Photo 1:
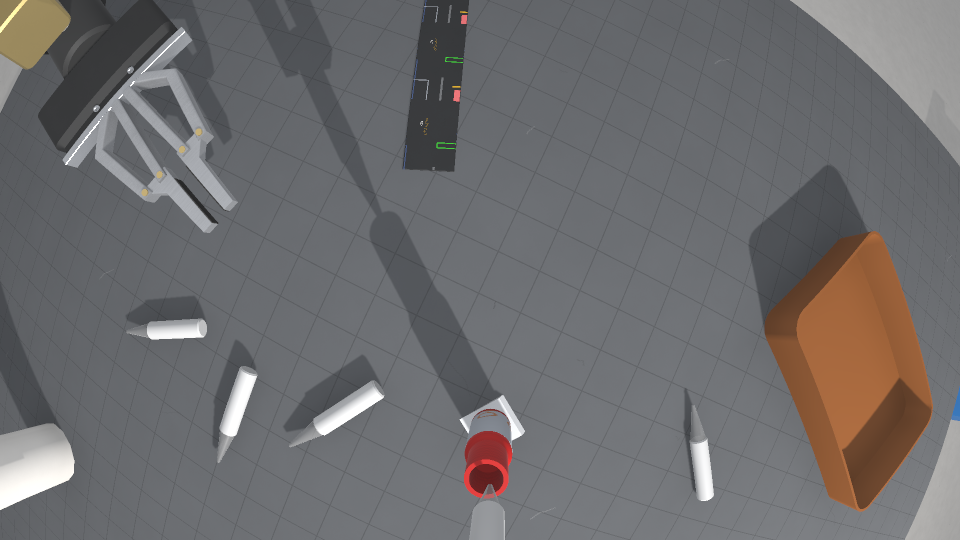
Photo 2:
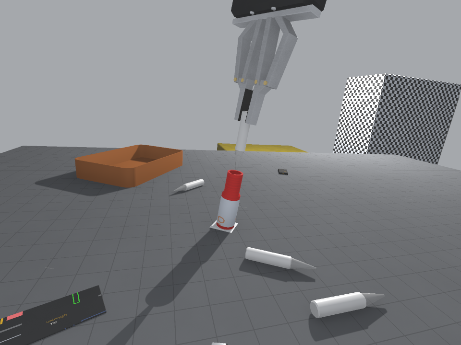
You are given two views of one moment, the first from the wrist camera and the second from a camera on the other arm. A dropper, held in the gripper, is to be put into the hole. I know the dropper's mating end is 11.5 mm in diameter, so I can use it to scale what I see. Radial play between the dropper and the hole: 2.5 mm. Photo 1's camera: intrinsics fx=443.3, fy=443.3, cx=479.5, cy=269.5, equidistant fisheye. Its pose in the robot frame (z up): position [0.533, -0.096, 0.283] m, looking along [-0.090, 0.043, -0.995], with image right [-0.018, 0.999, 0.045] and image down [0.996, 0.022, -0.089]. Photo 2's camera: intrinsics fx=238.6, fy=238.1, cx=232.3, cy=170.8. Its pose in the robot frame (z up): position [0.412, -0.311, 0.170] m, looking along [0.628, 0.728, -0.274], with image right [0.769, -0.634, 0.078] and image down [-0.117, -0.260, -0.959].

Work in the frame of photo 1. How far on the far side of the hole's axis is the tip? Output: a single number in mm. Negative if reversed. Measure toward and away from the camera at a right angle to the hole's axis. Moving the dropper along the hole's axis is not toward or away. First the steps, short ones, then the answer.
Photo 1: tip at (490, 485), hole at (486, 479)
Photo 2: tip at (236, 169), hole at (235, 172)
Let g be the gap along the axis, d the offset away from photo 1's camera, and s the offset to the right in photo 1
s ≈ 2.0 mm
In photo 1 it looks 3.0 mm out along the axis: 0.43 g + 0.9 d - 0.01 s = 3.0
In photo 2 it looks 3.8 mm out along the axis: 0.95 g + 0.2 d + 0.23 s = 3.8
Solving: g = 3.1 mm, d = 1.9 mm
Final answer: 1.9
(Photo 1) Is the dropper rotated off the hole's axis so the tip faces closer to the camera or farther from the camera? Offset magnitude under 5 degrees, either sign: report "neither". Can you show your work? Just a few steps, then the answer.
If it were straight, the dropper would be seen about 26° from end-on
It's seen about 26° from end-on
Its tail end leans 26 - 26 = 0°
Final answer: neither
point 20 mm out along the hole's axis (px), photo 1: (484, 498)
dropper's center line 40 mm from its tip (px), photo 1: (487, 529)
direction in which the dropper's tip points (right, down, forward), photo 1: [0.04, 0.03, 1.00]
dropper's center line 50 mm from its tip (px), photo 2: (243, 132)
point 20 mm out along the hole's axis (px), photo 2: (238, 158)
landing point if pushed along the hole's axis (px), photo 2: (235, 171)
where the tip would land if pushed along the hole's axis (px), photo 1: (490, 483)
